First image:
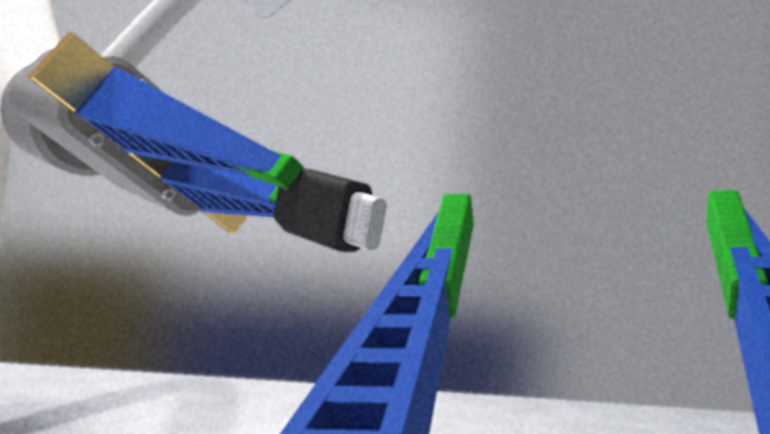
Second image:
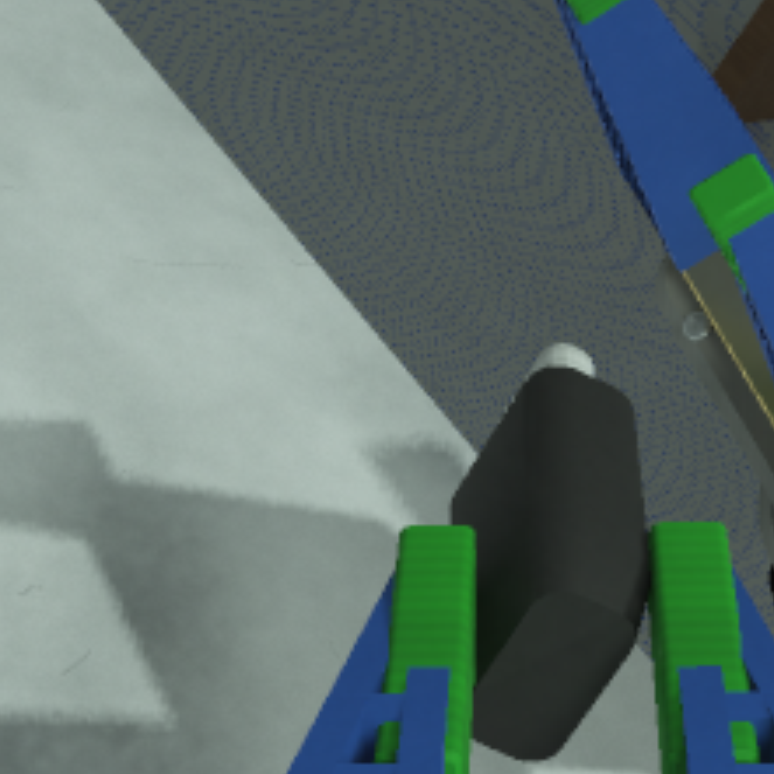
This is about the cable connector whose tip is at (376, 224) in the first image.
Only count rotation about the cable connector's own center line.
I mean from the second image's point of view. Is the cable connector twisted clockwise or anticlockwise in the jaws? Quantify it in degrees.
30 deg clockwise
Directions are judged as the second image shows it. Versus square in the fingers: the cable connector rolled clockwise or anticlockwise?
clockwise
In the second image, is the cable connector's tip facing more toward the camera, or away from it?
away
